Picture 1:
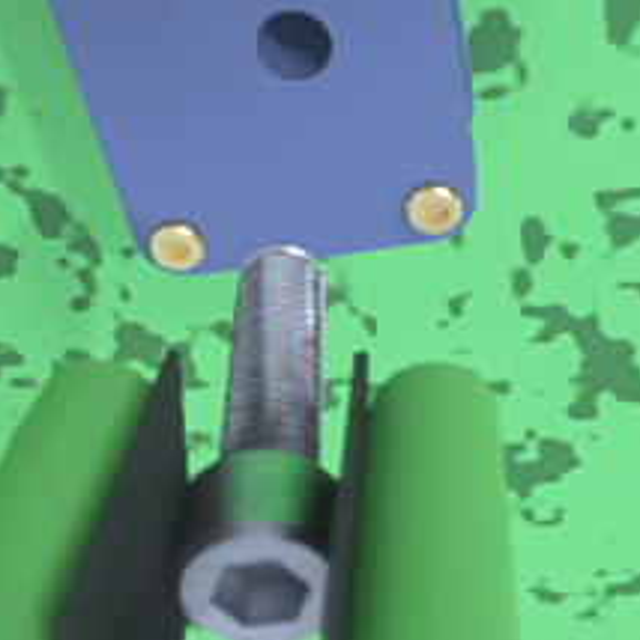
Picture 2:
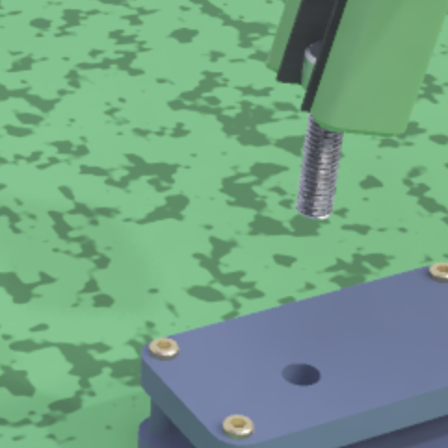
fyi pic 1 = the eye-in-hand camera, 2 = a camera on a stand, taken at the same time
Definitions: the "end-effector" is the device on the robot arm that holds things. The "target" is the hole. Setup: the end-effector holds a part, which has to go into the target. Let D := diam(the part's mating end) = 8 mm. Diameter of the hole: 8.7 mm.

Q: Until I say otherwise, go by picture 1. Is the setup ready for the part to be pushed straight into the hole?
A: Not yet. Tilt the part's back end 2.5° left and 2.1° to the far side, pivoting on its leading end. Shift the part 2.5 mm left and 0.8 mm to the near side. Then slide it straight in.
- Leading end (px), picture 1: (281, 280)
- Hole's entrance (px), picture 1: (293, 46)
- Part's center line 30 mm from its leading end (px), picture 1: (266, 510)
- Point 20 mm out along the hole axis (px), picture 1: (278, 134)
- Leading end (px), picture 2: (313, 210)
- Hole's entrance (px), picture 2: (301, 374)
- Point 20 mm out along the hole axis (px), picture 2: (307, 298)
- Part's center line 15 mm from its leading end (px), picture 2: (322, 150)
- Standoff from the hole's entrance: 44.0 mm
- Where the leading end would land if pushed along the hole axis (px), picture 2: (299, 381)
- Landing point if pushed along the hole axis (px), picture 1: (314, 56)
